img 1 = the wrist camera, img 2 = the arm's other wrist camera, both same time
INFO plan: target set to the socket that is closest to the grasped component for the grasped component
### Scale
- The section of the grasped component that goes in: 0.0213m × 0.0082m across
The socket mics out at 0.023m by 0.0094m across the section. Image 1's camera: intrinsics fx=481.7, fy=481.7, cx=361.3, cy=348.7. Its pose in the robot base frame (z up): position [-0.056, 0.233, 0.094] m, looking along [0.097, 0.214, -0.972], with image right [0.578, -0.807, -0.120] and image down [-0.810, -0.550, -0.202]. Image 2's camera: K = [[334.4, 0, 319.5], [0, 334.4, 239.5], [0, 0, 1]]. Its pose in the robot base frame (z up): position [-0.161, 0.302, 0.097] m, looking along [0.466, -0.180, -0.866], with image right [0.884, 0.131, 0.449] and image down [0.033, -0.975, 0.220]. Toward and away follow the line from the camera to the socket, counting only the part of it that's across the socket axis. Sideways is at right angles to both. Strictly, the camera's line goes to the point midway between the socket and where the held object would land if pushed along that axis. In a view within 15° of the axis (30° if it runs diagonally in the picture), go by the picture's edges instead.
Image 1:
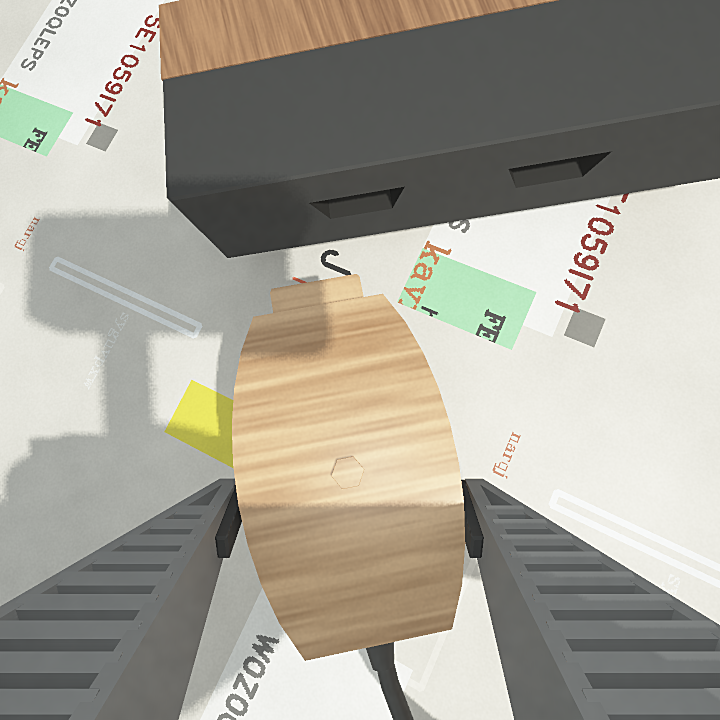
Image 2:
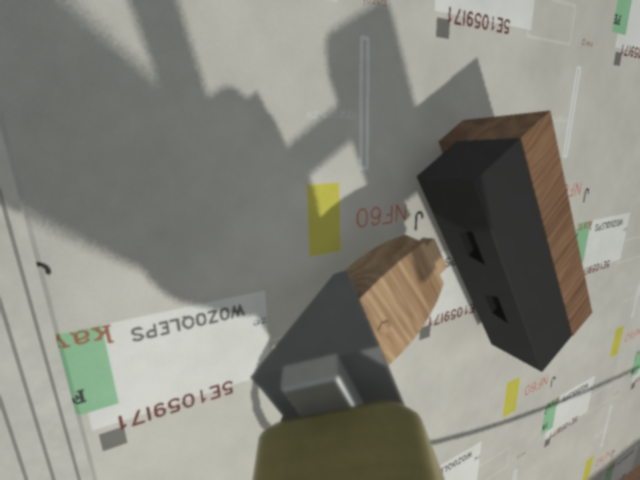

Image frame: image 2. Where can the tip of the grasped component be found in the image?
x=434, y=250

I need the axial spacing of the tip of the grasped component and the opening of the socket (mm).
18.4

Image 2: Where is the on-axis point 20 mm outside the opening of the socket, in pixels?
x=444, y=272

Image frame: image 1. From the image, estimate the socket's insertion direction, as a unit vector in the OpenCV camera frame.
[-0.12, -0.97, 0.22]

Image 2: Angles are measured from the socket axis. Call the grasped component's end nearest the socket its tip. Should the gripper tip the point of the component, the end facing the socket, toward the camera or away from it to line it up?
Away from it

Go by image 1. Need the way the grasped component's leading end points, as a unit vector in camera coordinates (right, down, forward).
[-0.19, -0.96, 0.21]

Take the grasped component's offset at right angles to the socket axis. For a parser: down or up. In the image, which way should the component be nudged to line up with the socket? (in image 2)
down

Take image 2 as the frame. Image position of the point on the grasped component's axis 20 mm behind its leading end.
x=406, y=279

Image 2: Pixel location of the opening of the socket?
x=471, y=246

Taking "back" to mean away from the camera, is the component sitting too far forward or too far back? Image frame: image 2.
too far forward

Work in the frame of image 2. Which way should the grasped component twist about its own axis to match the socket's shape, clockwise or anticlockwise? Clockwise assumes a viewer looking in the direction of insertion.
anticlockwise

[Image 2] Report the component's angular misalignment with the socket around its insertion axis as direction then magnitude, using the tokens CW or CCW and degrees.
CW 7

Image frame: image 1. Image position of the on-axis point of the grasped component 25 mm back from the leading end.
x=333, y=387

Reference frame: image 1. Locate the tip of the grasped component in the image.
x=315, y=286

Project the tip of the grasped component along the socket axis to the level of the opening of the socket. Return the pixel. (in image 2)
x=459, y=225

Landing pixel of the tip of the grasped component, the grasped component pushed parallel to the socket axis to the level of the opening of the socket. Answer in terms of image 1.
x=308, y=217

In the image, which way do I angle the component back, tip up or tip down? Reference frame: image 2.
Tip down

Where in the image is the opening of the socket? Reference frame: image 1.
x=358, y=204

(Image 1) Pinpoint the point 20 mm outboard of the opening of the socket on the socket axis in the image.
x=368, y=281
